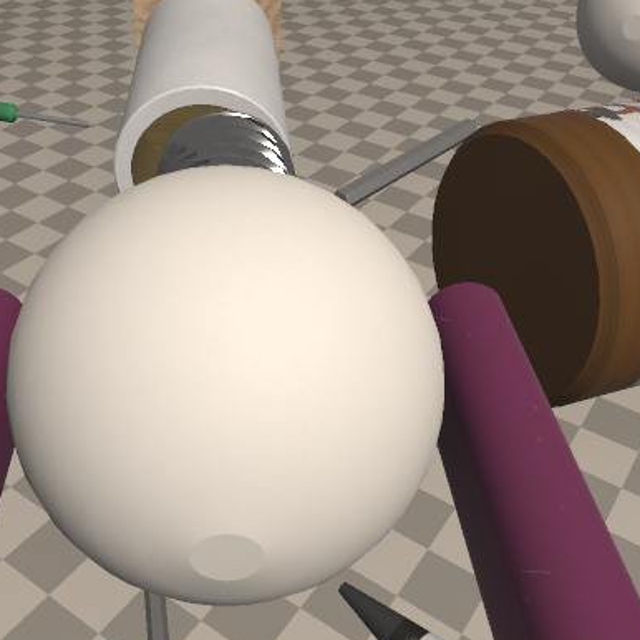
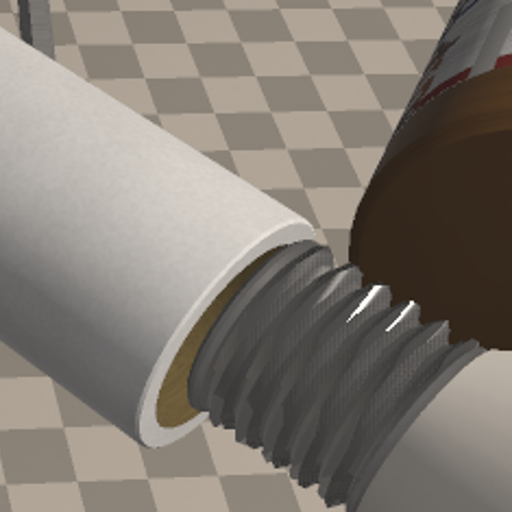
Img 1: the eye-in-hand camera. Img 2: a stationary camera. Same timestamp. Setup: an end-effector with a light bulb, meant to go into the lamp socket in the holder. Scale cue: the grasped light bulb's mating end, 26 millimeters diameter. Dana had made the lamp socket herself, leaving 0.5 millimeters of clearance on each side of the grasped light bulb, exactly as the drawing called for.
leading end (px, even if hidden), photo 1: (225, 171)
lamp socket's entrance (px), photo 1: (203, 172)
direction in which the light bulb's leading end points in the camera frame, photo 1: [-0.01, -0.60, 0.80]
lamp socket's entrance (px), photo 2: (228, 339)
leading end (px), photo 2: (249, 323)
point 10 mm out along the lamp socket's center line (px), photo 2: (293, 383)
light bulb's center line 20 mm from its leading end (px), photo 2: (382, 413)
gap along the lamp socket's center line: 0 mm
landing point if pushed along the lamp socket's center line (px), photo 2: (248, 322)
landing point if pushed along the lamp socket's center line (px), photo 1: (225, 171)

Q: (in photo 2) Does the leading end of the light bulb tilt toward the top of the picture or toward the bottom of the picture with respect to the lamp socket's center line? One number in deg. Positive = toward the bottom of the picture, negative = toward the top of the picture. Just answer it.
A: 0

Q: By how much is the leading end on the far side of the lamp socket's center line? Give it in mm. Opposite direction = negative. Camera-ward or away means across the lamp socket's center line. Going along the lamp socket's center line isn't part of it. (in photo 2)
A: +3

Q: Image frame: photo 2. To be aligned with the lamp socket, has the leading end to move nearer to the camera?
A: yes

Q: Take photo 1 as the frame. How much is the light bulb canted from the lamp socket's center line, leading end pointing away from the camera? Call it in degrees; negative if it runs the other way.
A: 0
